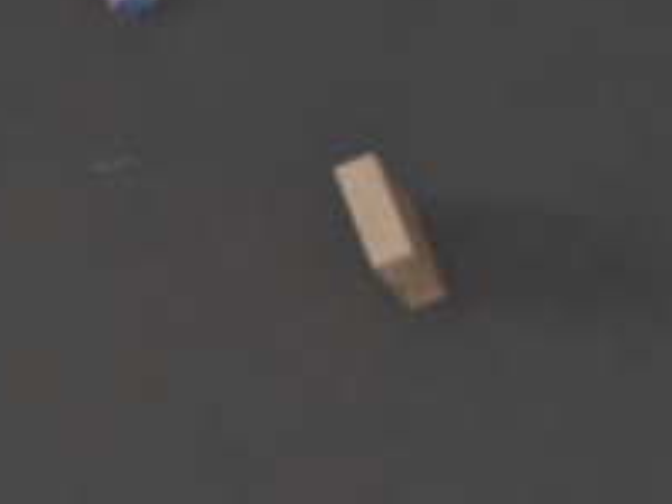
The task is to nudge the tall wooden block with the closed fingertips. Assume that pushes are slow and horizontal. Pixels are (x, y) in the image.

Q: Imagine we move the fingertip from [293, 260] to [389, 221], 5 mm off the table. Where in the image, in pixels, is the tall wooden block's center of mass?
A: [393, 234]

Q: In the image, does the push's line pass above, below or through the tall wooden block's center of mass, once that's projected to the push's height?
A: Above it

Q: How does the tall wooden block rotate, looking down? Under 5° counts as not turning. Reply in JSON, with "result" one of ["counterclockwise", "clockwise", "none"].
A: {"result": "clockwise"}
